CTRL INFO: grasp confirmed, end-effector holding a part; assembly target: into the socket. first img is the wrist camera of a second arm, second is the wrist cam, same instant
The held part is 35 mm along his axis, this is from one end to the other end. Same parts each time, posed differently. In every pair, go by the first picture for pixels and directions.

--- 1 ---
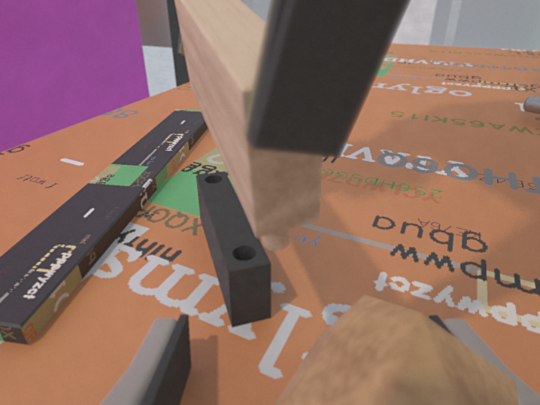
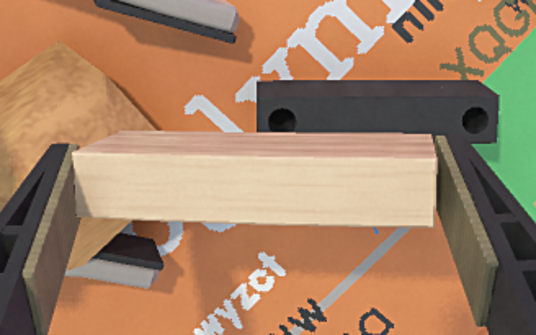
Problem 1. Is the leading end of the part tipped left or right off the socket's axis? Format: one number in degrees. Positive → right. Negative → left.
4
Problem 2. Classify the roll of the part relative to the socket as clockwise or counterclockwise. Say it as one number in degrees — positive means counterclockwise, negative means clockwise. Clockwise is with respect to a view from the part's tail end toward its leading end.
1
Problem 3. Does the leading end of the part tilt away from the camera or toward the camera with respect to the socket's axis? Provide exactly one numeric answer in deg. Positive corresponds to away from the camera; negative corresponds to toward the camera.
11
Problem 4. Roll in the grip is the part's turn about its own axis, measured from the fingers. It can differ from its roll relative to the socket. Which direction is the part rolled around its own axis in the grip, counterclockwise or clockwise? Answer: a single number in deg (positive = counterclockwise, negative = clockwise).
-1

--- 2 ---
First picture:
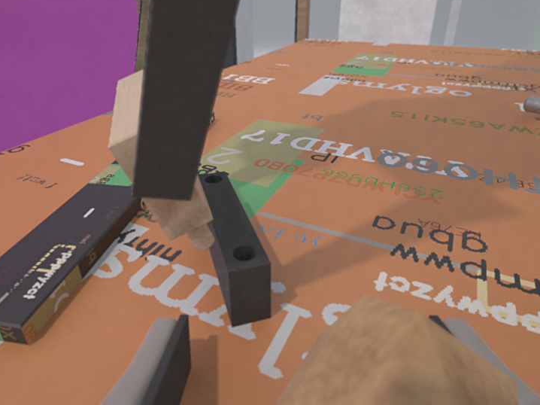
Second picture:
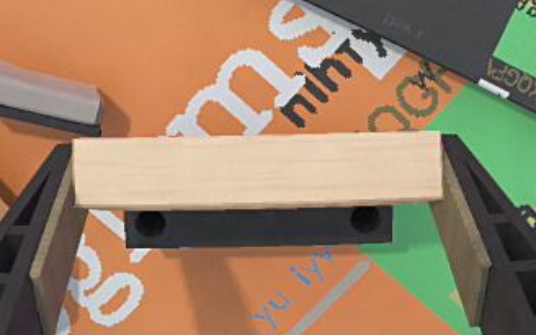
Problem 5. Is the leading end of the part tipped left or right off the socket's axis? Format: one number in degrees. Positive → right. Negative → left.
20
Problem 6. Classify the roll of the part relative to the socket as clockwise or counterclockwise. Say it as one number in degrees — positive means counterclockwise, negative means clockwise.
0
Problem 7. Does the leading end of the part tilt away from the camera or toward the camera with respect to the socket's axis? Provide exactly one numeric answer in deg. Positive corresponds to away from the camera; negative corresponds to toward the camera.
2
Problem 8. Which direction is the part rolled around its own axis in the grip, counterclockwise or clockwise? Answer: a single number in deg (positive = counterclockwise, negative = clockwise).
0
